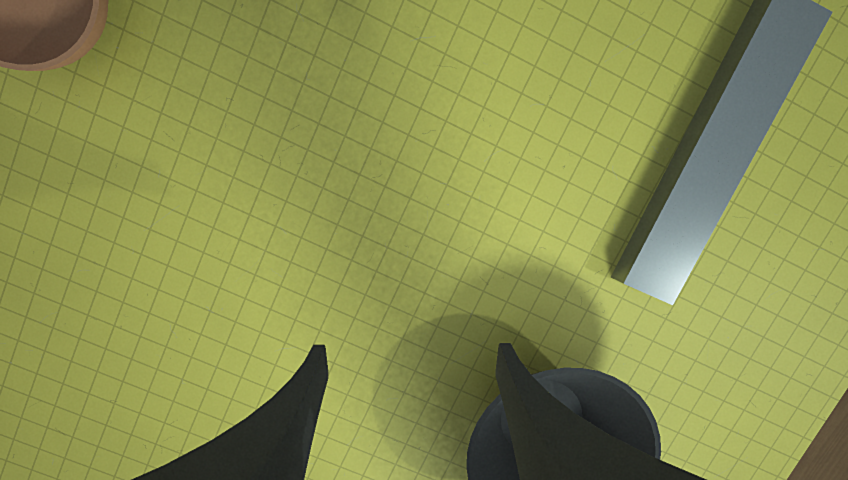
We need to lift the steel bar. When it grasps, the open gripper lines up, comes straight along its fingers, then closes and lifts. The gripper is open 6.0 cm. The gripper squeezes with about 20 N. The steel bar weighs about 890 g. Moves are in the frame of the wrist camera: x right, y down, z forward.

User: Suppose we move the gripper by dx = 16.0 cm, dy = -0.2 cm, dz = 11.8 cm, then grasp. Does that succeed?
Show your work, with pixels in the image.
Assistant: Open fingertips: (612, 299) and (700, 299)
Their height above the table: 0.8 cm
Way in: clear.
The fingers overlap it by 0.8 cm from their tips.
They meet a corner or a slope.
That's too steep for friction to hold.
Answer: No

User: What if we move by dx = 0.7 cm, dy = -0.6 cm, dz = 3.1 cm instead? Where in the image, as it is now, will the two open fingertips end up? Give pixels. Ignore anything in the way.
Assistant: (362, 323) and (499, 322)

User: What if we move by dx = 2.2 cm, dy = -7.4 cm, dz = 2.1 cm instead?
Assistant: (394, 161) and (540, 162)

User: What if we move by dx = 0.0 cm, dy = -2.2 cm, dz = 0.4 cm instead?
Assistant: (330, 295) and (494, 294)

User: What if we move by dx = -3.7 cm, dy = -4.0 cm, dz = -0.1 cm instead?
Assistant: (220, 246) and (393, 246)

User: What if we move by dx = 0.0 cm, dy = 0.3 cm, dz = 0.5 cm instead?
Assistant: (330, 364) and (494, 362)

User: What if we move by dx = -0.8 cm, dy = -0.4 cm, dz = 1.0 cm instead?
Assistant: (313, 340) and (471, 339)
